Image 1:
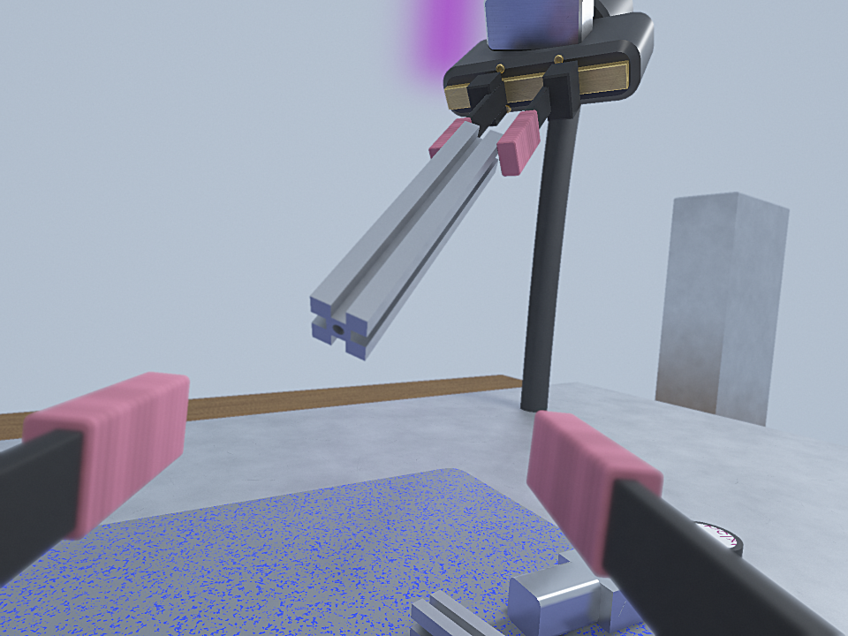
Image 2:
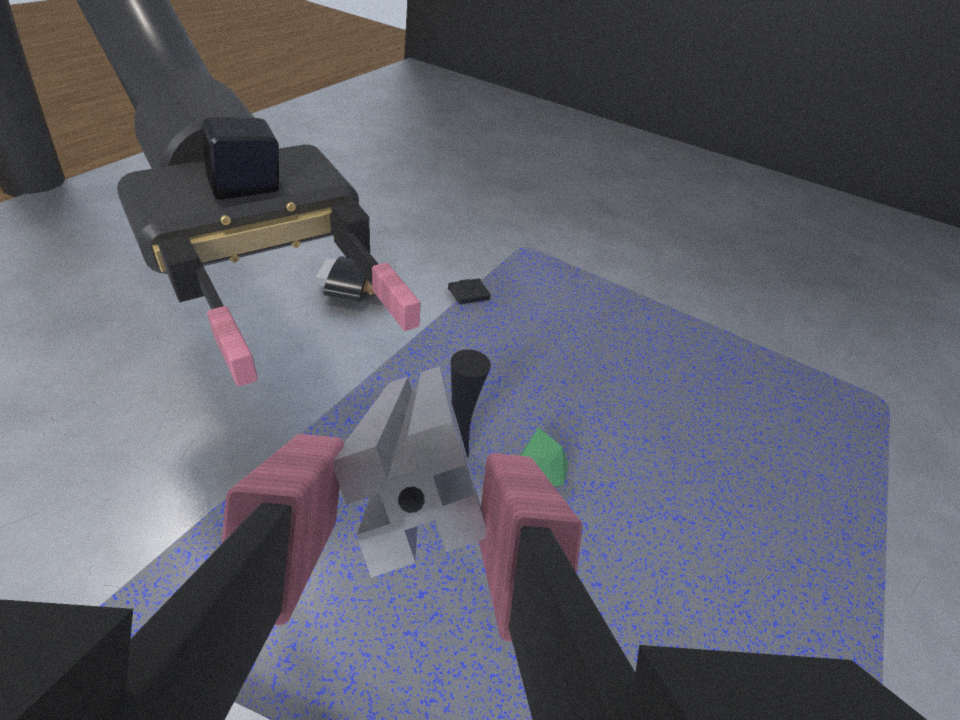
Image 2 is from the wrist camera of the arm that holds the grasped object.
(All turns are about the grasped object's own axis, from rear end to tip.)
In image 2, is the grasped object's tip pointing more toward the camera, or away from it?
away
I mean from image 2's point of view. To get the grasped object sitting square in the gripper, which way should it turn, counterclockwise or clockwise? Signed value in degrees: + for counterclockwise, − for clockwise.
-24
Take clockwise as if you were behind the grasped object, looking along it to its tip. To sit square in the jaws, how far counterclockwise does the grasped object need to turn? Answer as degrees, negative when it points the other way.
-24
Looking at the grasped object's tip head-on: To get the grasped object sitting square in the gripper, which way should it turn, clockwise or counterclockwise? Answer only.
counterclockwise
